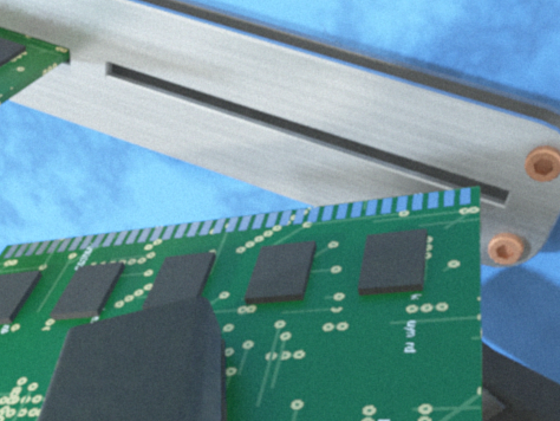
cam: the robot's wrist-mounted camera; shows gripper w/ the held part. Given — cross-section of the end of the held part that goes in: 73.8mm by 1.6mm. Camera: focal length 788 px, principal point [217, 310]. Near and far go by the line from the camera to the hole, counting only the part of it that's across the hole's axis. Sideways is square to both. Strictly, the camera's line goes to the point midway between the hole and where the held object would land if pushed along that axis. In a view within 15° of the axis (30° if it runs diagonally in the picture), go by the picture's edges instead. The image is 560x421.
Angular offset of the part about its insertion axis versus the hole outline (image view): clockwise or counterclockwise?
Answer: counterclockwise
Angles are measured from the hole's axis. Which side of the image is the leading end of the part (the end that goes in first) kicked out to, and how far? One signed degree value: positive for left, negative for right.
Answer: 10°
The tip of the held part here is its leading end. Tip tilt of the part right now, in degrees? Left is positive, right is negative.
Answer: +10°
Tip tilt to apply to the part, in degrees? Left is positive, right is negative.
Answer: -10°
